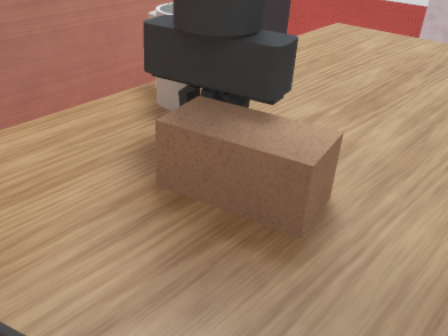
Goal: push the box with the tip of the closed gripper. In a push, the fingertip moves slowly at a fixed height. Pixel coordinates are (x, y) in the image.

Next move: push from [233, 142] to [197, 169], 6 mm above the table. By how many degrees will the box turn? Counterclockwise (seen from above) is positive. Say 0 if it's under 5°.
29
